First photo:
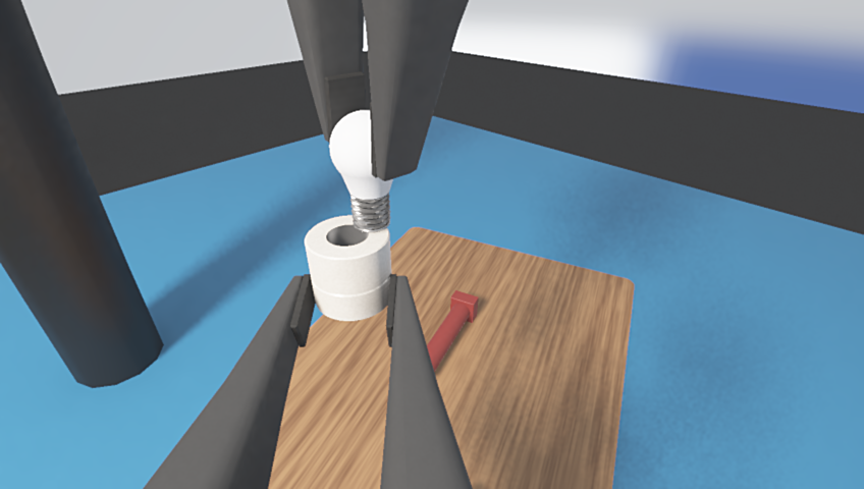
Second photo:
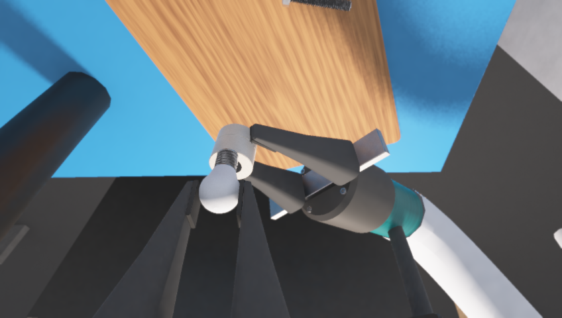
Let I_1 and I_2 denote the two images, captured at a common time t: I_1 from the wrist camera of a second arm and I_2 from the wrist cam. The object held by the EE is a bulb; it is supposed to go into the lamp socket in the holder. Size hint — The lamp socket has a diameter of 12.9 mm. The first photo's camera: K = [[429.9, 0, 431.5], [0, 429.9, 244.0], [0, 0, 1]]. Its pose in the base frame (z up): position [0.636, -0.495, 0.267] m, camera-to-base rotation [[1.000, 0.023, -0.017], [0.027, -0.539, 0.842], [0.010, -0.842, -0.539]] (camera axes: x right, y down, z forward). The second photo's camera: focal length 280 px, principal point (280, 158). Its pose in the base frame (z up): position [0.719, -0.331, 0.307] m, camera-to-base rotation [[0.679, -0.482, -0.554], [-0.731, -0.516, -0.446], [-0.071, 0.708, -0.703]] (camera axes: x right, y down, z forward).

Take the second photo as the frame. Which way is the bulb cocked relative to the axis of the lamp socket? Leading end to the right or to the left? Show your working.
Leading end at (228, 155)
30 mm back along its center line: (218, 200)
If it were straight, that would be at (215, 199)
The difference has a component of 3.4 px to the right
At about 2.13 px/mm, that's 3.4 / 2.13 = 1.6 mm
Its back end leans asin(1.6 / 30) = 3° that way, so its leading end points to the left
Answer: left
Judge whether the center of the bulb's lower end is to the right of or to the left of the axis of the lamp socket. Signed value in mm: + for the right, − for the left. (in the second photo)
-3.0
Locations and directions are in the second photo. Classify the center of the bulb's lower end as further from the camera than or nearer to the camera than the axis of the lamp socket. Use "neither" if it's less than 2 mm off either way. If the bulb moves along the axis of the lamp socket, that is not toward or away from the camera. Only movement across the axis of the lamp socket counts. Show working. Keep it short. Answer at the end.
The second photo: leading end at (228, 155), lamp socket at (230, 166)
The first photo: leading end at (372, 223), lamp socket at (347, 235)
Let g be the gap along the axis, d the offset away from the second photo's camera, and s the offset to the right in the second photo
s ≈ -3.0 mm
In the second photo it looks -5.2 mm out along the axis: 0.75 g + 0.66 d + 0.01 s = -5.2
In the first photo it looks 7.9 mm across the axis (right is positive): -0.98 d + 0.18 s = 7.9
Solving: g = 0.7 mm, d = -8.6 mm
Answer: nearer
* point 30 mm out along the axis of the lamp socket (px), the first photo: (336, 138)
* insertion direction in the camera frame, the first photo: [-0.01, 0.84, 0.54]
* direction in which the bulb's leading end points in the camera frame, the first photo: [-0.02, 0.81, 0.58]
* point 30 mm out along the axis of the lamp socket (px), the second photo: (218, 209)
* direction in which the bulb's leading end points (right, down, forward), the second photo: [0.02, -0.73, 0.69]
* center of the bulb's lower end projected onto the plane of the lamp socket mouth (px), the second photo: (228, 154)
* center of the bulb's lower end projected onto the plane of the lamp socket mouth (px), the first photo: (372, 224)
